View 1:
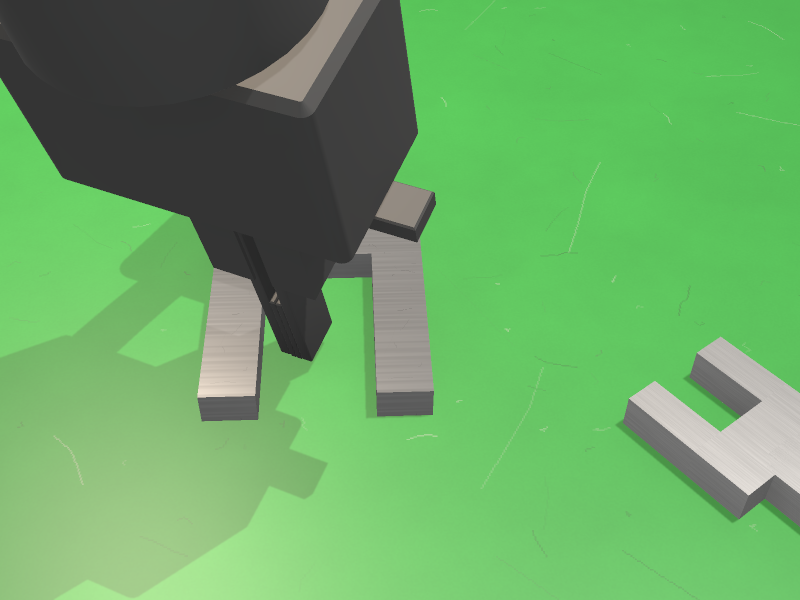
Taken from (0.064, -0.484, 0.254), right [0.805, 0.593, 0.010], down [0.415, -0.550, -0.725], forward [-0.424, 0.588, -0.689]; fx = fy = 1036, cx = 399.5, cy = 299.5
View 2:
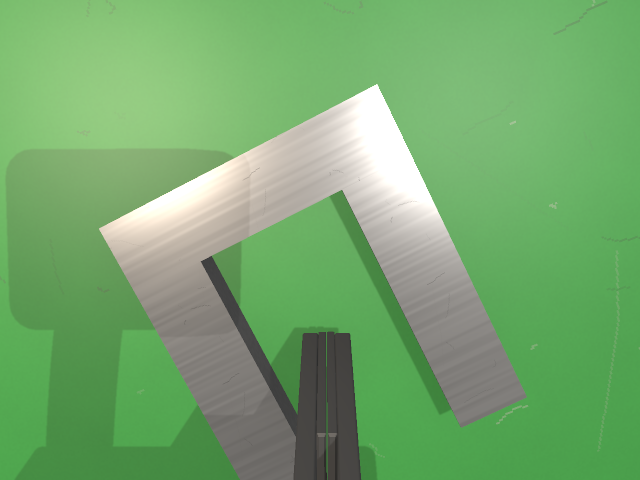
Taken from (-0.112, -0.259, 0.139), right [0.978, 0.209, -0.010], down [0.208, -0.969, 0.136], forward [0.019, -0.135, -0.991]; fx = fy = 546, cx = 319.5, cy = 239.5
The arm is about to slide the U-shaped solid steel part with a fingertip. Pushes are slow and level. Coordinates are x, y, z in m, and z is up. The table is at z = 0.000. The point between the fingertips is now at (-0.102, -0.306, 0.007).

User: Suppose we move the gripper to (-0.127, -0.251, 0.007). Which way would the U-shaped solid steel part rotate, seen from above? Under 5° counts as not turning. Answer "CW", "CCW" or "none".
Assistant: none

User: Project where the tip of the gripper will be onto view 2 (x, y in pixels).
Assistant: (272, 119)

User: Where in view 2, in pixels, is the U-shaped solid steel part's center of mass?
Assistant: (306, 287)

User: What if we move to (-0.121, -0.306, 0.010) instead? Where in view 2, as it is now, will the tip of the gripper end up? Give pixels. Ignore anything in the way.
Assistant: (249, 346)

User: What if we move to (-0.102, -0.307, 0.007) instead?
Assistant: (325, 362)

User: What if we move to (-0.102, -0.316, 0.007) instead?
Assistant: (318, 392)
